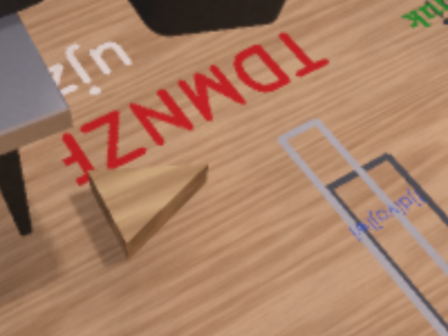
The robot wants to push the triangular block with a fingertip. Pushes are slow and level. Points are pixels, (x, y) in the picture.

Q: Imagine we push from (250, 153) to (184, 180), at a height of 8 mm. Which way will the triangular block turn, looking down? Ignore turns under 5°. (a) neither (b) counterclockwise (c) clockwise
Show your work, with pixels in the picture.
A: In the picture, it goes mostly left.
The center of mass is at (141, 201).
The push's line passes through the center of mass.
Pushing left, through the center of mass, slides it with almost no turn.
Answer: a
